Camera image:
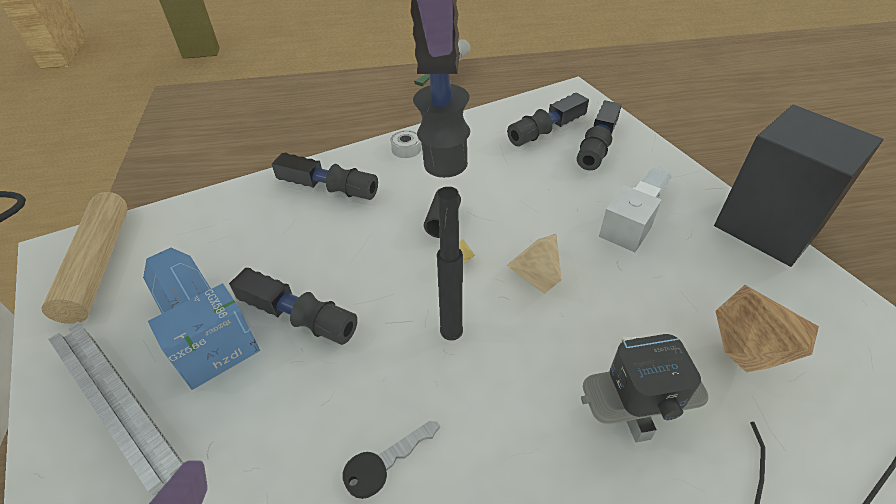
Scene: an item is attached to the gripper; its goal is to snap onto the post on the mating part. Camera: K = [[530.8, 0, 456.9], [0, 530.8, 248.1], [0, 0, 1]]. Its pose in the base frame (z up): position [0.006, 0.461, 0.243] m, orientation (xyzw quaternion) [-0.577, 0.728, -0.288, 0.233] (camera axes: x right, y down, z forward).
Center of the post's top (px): (448, 193)
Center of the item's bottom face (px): (445, 164)
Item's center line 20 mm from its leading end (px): (442, 121)
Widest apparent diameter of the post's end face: 21 px
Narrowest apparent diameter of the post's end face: 13 px
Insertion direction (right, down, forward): [0.01, 0.69, 0.73]
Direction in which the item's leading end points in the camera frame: [0.04, 0.69, 0.73]
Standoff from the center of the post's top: 0.012 m
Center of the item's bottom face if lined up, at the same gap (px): (447, 170)
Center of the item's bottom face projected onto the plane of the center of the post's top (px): (446, 186)
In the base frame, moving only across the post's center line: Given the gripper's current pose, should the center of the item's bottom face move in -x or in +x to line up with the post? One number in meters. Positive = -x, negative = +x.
0.004
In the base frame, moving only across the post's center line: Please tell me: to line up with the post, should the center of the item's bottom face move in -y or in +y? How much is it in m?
0.000 m
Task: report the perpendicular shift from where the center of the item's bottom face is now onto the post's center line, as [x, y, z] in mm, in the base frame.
[-4.1, 0.2, 0.0]
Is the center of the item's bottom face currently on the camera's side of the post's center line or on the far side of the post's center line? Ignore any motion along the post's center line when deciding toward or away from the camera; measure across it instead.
Far side
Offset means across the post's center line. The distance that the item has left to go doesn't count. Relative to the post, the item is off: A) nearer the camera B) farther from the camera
B
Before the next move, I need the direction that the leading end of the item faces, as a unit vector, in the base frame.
[-0.01, -0.03, -1.00]
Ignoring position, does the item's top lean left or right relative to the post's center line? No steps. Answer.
Left
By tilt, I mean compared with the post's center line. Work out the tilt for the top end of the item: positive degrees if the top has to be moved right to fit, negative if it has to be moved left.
+2°
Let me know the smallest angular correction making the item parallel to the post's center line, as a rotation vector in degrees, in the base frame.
[2, 0, 0]
